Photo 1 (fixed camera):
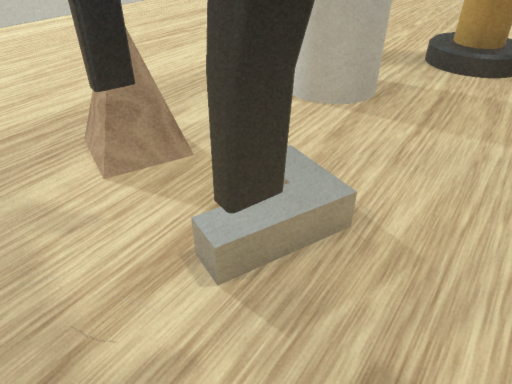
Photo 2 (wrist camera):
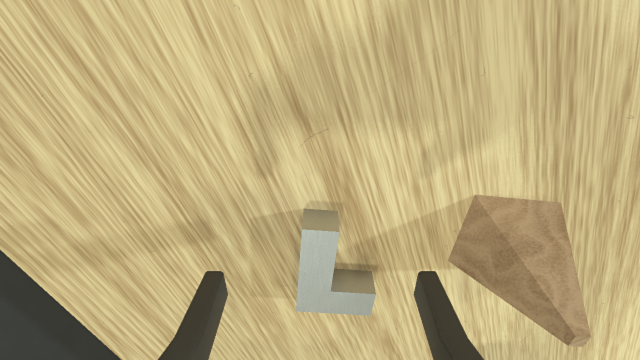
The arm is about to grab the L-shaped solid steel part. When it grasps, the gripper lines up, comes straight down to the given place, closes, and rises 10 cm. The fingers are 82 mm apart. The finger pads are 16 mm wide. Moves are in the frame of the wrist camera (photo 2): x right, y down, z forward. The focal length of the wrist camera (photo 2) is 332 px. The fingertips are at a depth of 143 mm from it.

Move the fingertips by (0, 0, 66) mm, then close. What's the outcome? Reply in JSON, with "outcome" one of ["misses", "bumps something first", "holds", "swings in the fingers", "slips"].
{"outcome": "holds"}
